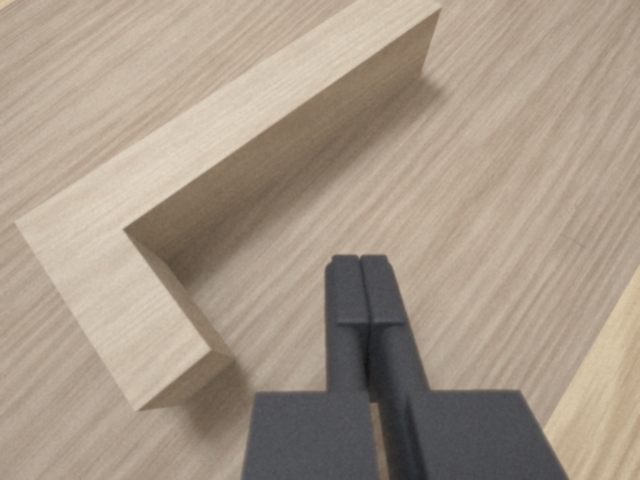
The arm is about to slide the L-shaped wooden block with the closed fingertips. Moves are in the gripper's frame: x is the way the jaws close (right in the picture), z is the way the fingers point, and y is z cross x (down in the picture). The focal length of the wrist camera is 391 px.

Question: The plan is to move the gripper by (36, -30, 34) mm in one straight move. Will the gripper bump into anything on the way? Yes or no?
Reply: No

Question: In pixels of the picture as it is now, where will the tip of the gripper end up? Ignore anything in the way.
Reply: (466, 148)
